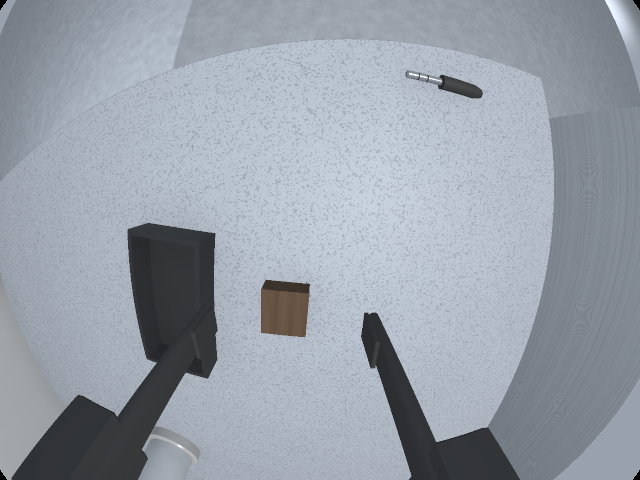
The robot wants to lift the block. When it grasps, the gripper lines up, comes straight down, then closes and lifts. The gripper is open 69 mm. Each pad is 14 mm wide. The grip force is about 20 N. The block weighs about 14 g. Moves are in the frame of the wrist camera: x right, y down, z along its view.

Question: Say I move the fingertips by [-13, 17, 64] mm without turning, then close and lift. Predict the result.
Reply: The fingers miss it, and close on air.
